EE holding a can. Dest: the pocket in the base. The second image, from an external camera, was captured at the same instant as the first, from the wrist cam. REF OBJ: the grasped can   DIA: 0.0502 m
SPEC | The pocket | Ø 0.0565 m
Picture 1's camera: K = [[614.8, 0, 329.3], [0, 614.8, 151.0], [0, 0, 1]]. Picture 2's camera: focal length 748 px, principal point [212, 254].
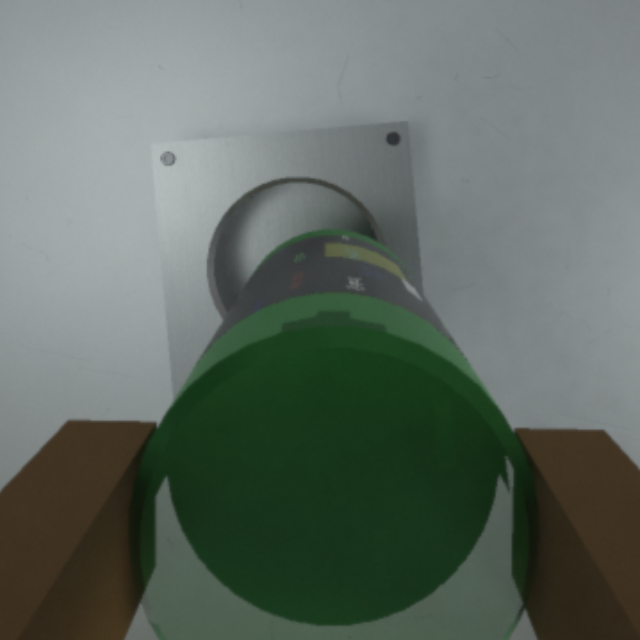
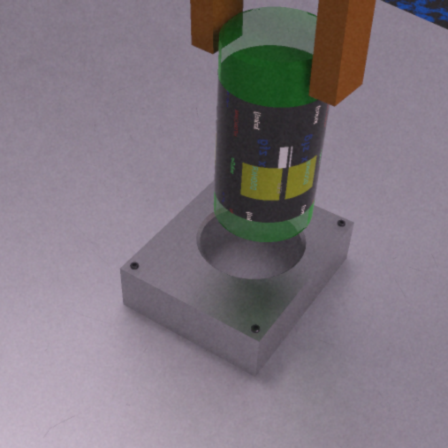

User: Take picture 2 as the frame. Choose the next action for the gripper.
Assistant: Shift the can 0.48 cm left and 1.25 cm farther from the camera. Then guide it straight in.
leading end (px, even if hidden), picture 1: [330, 318]
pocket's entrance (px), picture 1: [297, 267]
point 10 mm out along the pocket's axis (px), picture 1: [296, 273]
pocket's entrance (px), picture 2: [251, 239]
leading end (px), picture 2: [262, 210]
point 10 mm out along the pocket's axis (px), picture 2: [252, 225]
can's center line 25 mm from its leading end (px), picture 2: [266, 172]
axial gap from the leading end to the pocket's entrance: 3.25 cm
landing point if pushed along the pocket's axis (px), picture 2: [258, 255]
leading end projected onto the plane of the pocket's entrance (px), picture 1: [330, 291]

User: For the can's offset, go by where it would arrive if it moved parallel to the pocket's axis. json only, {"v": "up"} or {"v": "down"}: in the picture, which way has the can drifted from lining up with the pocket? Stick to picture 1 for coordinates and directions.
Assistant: {"v": "down"}

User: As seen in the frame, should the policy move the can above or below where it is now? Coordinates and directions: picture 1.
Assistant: Above

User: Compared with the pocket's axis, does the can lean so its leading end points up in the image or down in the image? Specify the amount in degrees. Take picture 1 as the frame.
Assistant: 0°
